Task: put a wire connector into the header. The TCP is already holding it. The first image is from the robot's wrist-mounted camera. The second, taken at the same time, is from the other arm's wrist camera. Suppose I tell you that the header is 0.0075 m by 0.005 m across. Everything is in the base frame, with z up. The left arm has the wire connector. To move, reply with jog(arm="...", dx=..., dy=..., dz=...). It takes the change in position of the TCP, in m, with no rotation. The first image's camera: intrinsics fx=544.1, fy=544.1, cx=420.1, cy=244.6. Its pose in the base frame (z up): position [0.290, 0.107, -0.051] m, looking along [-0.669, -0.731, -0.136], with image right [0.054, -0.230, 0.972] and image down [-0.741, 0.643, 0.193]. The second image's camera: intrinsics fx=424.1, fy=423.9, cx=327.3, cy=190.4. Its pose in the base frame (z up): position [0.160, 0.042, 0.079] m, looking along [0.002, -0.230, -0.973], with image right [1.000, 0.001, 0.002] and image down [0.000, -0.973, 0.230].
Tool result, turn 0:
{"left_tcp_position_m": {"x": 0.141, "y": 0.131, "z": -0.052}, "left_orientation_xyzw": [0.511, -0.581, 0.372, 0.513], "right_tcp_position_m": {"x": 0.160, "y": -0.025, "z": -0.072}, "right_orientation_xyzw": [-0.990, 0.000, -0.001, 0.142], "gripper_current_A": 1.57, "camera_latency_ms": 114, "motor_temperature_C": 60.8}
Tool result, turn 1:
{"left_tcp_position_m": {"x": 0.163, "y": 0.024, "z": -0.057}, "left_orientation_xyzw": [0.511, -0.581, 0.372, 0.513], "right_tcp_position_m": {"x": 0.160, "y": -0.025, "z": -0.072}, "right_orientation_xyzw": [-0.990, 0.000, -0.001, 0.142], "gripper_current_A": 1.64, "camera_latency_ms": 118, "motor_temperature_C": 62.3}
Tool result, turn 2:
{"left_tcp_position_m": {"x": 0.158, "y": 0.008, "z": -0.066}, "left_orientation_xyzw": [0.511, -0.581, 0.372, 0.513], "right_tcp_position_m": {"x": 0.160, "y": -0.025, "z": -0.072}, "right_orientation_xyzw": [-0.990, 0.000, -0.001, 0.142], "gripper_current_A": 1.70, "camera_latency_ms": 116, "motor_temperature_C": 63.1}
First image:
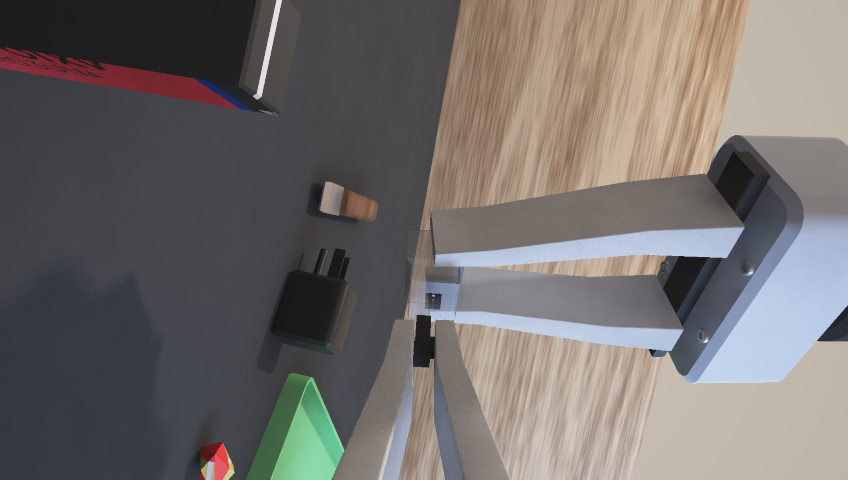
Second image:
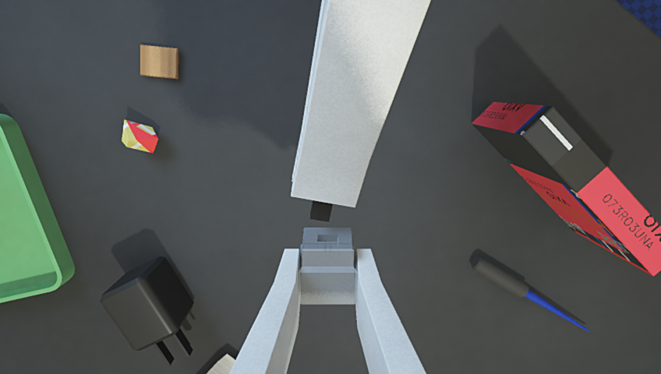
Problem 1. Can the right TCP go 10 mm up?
jog(arm="right", dx=0.000, dy=0.000, dz=0.010)
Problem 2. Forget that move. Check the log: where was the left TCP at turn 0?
{"x": 0.141, "y": 0.131, "z": -0.052}
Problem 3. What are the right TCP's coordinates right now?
{"x": 0.160, "y": -0.025, "z": -0.072}
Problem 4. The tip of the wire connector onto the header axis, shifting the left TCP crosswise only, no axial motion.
jog(arm="left", dx=0.003, dy=-0.001, dz=0.003)
